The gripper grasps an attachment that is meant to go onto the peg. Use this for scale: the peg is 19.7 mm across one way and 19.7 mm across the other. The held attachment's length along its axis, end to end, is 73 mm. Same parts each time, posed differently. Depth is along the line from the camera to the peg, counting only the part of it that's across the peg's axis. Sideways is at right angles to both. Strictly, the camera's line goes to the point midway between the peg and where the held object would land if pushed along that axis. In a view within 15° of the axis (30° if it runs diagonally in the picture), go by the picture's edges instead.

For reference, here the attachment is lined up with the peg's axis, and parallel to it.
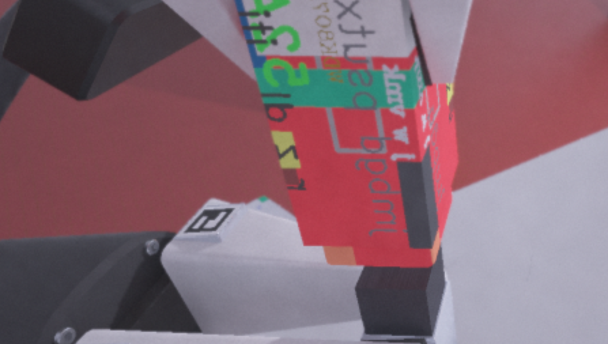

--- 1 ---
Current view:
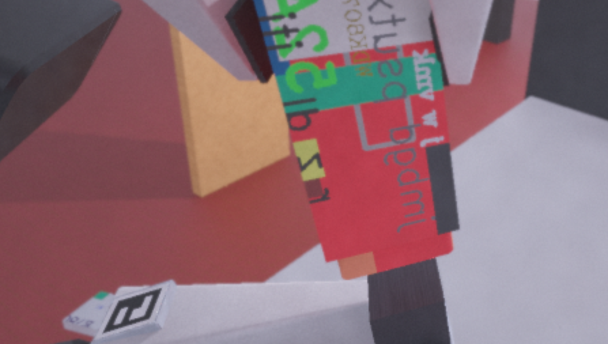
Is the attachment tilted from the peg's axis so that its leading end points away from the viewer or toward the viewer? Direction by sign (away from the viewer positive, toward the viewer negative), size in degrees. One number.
-1

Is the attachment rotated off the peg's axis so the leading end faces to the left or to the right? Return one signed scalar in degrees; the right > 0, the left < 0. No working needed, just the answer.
0

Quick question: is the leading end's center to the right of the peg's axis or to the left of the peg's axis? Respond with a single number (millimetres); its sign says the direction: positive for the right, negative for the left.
0.0

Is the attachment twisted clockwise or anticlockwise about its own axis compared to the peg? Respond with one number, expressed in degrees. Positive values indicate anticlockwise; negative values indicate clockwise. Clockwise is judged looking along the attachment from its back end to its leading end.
1
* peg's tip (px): (404, 283)

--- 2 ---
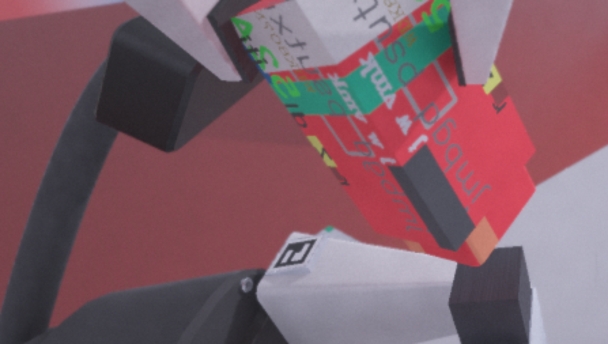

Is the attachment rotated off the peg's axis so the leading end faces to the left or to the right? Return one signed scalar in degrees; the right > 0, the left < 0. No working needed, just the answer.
13

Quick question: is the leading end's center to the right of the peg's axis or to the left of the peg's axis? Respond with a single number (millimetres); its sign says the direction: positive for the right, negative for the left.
0.2

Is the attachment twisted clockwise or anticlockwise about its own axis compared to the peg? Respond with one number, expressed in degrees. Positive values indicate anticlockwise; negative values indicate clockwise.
-31
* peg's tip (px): (487, 273)

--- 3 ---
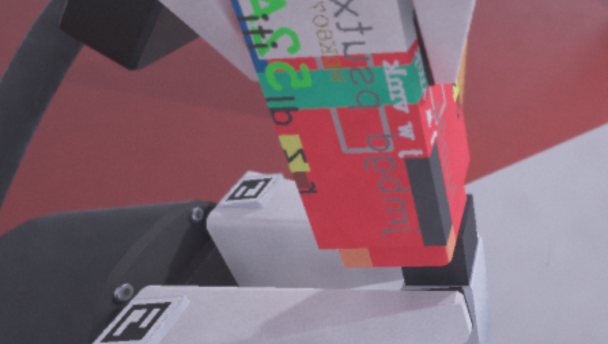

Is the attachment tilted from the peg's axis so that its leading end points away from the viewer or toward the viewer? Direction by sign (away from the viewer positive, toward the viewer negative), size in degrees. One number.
-1

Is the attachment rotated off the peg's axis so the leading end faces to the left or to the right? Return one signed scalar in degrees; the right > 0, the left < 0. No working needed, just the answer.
2

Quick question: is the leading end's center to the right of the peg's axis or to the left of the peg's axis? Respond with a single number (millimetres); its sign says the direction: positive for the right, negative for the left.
-7.9

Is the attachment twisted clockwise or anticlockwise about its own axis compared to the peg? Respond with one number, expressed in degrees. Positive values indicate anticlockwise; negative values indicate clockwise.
0
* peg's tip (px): (435, 214)

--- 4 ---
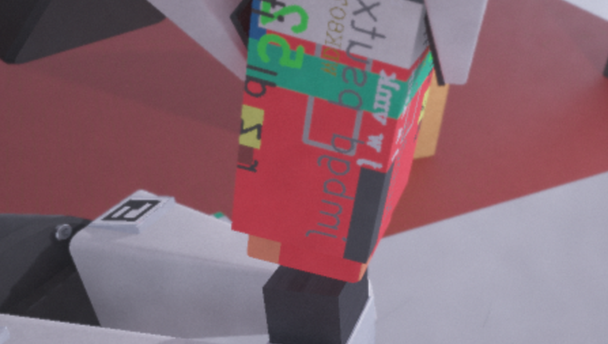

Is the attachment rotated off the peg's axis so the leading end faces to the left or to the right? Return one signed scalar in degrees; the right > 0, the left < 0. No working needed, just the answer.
-10

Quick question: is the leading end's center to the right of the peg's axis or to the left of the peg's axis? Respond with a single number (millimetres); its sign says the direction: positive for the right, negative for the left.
2.4

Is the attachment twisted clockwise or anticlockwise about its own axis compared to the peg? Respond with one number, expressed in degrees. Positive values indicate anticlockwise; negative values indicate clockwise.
2
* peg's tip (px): (317, 265)

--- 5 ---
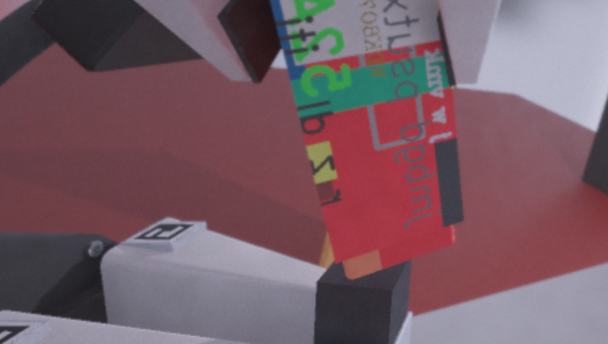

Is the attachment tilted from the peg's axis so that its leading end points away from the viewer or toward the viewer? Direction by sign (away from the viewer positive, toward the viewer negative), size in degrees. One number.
16

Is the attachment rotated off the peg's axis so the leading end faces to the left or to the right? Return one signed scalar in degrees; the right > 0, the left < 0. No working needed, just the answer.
11

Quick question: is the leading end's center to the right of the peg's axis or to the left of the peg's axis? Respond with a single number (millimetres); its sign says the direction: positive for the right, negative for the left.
5.7

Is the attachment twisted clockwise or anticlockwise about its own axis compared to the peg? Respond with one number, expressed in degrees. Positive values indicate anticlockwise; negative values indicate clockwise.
29
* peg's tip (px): (367, 266)

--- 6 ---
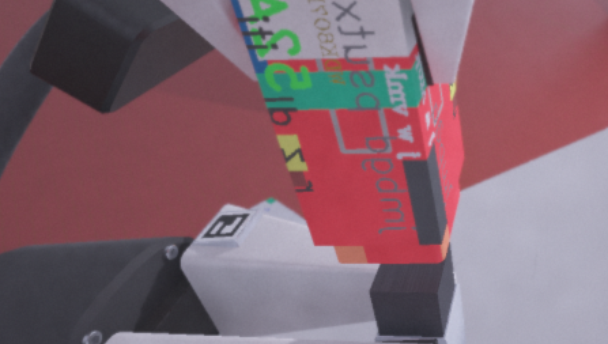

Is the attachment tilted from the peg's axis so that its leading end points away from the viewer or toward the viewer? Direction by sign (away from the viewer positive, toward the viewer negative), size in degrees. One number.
0

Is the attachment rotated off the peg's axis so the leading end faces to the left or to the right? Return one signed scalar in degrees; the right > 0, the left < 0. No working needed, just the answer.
2

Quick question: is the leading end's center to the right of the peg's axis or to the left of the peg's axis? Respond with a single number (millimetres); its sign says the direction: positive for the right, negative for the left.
-0.3

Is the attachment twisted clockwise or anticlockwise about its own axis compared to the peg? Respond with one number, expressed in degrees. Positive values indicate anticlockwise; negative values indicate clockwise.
1
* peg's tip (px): (411, 265)

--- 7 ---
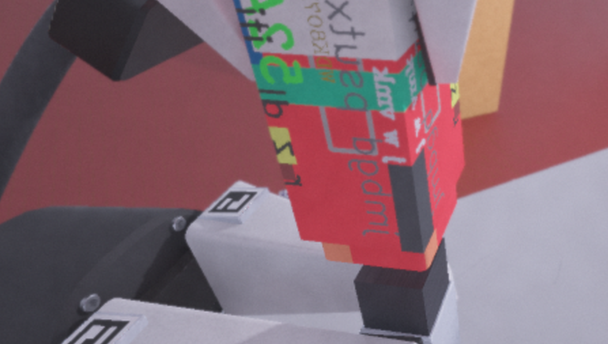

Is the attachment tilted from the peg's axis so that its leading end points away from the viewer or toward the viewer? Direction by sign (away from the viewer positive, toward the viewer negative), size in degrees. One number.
0

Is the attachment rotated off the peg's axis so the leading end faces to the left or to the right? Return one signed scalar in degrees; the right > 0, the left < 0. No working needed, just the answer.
0

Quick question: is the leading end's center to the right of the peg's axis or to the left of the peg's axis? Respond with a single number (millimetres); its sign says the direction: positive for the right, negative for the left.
-0.2

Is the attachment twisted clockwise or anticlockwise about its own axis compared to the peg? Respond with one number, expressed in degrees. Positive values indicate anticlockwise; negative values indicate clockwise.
0
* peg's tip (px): (401, 258)
